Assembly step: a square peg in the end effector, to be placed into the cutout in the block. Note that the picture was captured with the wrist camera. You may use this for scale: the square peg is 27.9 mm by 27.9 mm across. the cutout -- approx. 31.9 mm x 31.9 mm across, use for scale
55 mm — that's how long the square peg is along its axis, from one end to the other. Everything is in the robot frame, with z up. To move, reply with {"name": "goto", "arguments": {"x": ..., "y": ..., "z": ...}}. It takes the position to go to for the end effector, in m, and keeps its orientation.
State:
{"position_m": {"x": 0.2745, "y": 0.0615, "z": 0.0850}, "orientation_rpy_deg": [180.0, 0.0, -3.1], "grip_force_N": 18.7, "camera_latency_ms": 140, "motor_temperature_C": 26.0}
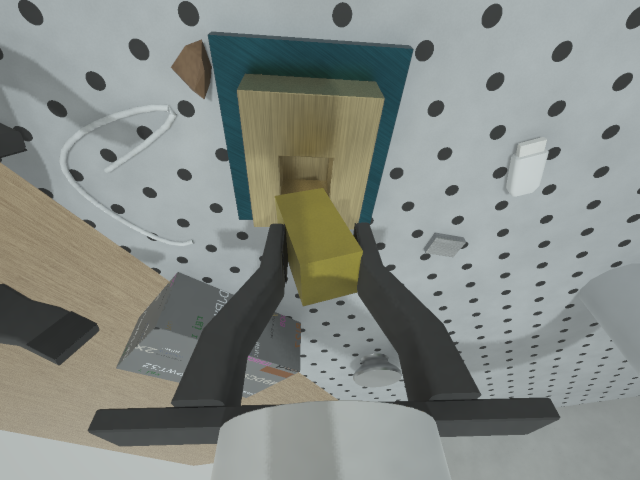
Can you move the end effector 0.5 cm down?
{"name": "goto", "arguments": {"x": 0.2745, "y": 0.0615, "z": 0.0800}}
